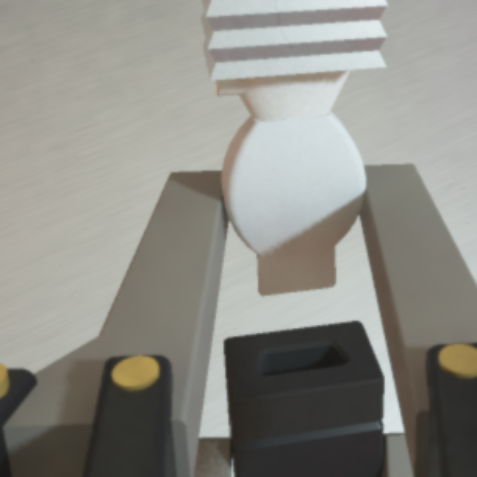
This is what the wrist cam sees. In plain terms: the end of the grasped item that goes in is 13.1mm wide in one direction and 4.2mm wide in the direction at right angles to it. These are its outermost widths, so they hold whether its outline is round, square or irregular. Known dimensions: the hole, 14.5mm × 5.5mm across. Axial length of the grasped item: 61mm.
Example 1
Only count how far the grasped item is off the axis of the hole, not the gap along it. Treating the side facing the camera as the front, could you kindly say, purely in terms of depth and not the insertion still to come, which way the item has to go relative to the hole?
Toward the front

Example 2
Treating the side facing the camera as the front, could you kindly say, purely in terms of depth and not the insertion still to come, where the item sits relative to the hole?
Behind it

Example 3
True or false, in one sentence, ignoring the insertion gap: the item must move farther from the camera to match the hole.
False, it must not move farther from the camera.
